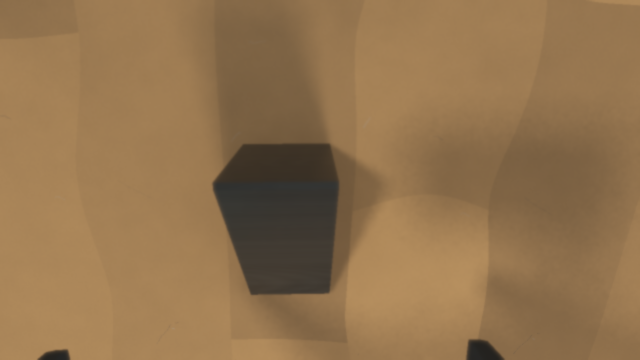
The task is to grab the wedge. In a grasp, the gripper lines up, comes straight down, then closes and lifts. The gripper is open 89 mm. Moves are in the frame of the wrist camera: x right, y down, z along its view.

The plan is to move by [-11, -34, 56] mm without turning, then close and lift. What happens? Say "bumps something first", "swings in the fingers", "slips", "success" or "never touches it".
success

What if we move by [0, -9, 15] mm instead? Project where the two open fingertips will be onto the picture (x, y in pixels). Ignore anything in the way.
[106, 304] and [446, 296]
